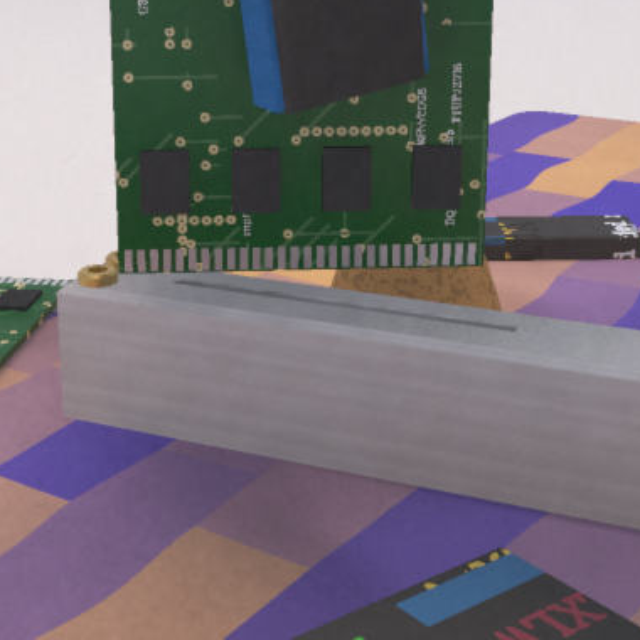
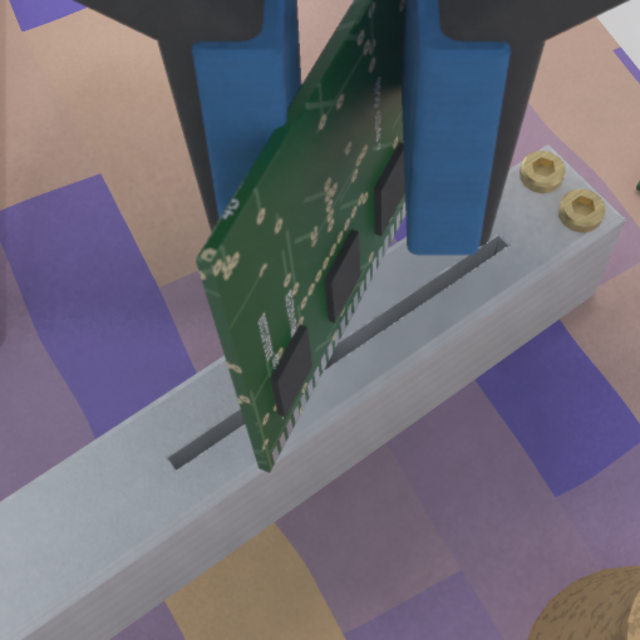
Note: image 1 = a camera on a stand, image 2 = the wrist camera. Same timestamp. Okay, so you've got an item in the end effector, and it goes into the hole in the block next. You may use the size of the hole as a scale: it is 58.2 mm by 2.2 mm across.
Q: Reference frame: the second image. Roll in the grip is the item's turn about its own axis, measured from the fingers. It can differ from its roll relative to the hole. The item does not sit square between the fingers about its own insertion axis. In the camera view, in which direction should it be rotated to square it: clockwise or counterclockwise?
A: Counterclockwise
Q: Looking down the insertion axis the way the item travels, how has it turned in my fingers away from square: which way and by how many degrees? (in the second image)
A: Clockwise, 25 degrees
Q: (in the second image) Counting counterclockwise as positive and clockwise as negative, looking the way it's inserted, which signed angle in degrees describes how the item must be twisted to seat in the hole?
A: -28°
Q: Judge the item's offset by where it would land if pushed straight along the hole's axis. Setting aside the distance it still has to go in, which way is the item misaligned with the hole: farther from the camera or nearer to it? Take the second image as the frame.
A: Farther
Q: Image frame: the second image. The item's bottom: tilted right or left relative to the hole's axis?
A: Right
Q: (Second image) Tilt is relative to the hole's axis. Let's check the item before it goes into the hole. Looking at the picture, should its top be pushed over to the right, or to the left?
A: Right
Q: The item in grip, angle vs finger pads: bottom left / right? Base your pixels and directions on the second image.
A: Right
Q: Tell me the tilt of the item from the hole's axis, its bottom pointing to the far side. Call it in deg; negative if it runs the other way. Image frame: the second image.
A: 0
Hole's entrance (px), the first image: (336, 303)
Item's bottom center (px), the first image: (301, 268)
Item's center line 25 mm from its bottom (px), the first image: (302, 115)
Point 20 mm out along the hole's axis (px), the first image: (336, 182)
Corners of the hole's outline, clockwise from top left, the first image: (175, 282), (181, 278), (515, 326), (511, 331)
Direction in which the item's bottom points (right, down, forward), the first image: [0.00, 0.97, 0.25]
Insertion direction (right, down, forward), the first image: [0.02, 0.97, 0.23]
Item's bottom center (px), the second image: (359, 291)
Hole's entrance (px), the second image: (345, 346)
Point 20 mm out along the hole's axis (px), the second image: (345, 272)
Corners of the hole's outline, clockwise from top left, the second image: (168, 456), (497, 235), (506, 245), (177, 468)
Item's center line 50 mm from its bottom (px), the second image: (348, 26)
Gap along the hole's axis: 6.2 mm
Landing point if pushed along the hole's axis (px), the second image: (359, 313)
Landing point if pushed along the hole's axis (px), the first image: (302, 305)
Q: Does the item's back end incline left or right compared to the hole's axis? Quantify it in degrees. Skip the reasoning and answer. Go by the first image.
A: Right, 1 deg
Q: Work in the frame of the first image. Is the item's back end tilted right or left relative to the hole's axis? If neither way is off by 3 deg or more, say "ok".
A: ok
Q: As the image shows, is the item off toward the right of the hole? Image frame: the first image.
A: No
